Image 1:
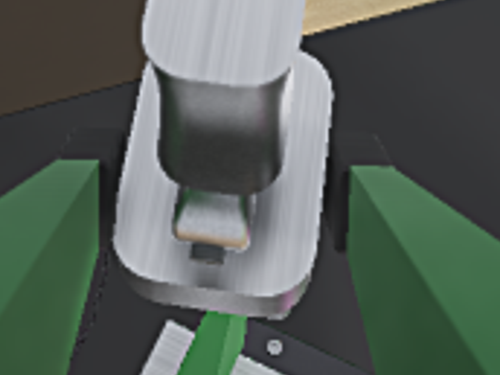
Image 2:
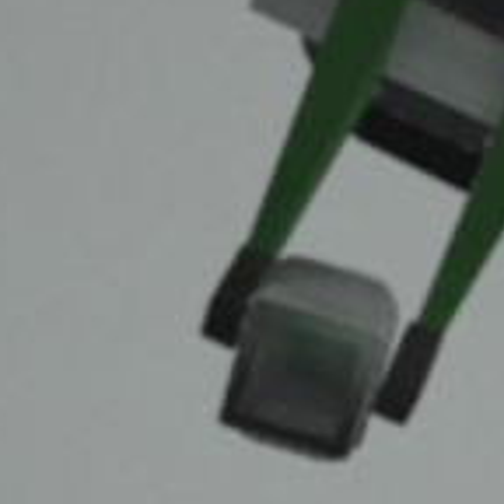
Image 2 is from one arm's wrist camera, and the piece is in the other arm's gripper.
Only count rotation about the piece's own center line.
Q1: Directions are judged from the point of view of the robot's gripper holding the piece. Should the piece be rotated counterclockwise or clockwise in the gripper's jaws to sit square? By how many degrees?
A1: Counterclockwise, 8°

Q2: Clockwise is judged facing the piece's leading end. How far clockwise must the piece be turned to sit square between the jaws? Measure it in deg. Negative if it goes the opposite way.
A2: 8

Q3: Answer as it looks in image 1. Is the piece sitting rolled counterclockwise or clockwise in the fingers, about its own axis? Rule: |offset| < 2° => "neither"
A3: Clockwise

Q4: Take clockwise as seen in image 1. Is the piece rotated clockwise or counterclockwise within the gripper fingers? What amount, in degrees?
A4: Clockwise, 8°
